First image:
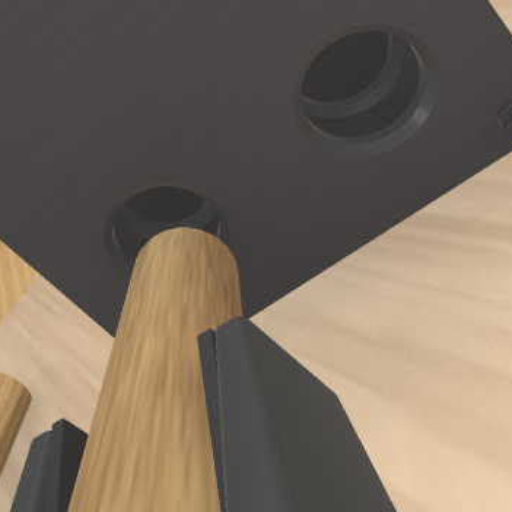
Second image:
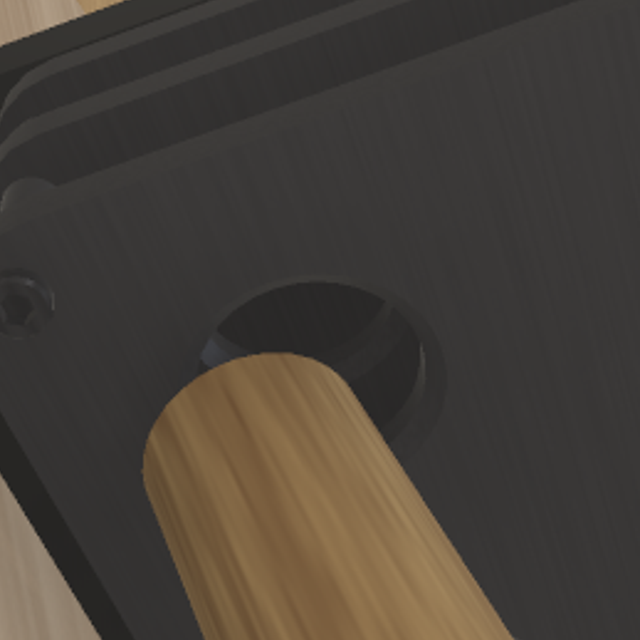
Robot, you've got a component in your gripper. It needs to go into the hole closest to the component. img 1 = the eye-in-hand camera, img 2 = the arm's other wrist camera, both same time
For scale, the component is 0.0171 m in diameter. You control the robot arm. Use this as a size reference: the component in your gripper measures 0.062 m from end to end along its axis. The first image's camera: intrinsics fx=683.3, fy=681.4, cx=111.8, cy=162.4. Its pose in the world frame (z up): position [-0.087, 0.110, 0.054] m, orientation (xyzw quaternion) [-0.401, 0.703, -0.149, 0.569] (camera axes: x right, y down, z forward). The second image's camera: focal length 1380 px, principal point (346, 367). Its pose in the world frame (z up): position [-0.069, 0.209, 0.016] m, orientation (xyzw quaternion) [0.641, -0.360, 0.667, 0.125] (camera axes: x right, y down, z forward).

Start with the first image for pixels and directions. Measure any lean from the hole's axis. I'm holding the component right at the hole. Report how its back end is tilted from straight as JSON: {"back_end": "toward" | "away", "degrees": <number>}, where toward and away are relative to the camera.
{"back_end": "toward", "degrees": 13}

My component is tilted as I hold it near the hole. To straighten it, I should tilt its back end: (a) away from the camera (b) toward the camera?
a

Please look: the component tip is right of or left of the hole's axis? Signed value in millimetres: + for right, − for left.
3

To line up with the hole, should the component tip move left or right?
Left

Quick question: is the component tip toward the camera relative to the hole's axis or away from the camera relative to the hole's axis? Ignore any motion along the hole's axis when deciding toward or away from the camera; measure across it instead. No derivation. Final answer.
Away

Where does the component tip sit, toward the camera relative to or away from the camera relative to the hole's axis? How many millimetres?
4 mm away

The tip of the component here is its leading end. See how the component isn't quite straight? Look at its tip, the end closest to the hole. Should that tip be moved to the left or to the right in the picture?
Left

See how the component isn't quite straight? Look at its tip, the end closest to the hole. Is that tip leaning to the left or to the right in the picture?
Right
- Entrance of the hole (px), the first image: (166, 237)
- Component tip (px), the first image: (185, 276)
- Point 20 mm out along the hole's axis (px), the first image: (169, 315)
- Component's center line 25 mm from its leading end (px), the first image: (178, 356)
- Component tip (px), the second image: (254, 451)
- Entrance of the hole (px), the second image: (313, 392)
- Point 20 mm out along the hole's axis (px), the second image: (342, 564)
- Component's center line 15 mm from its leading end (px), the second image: (321, 580)
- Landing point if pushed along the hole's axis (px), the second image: (250, 409)
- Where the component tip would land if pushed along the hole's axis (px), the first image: (184, 257)

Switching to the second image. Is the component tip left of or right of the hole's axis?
Left

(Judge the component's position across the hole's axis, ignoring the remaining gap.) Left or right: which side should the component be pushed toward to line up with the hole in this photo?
right

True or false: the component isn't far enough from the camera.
False

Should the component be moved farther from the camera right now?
No
